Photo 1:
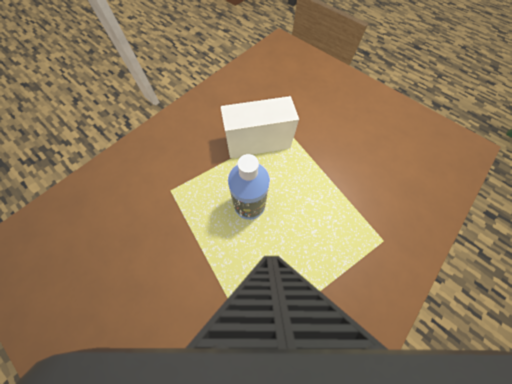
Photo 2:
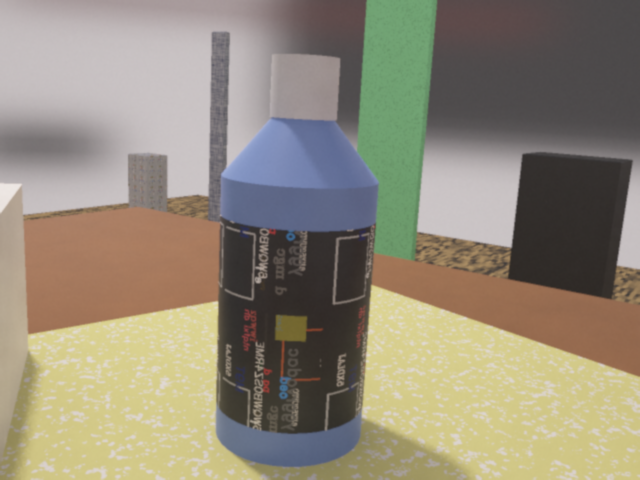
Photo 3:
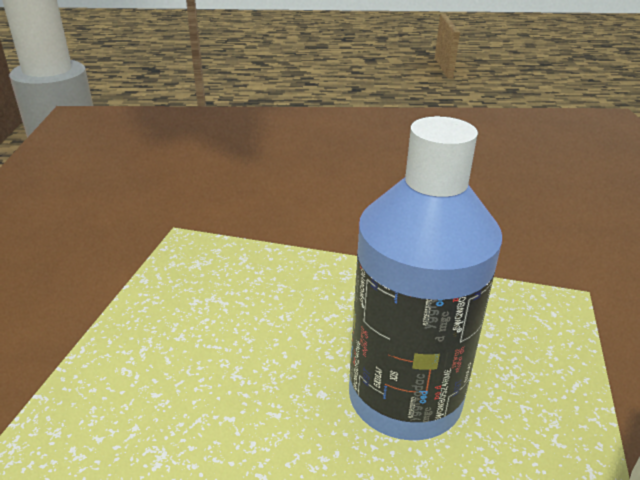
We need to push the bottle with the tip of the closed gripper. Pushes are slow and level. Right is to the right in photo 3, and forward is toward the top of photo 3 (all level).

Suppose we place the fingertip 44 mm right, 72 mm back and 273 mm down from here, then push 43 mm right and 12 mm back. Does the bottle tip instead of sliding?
No.
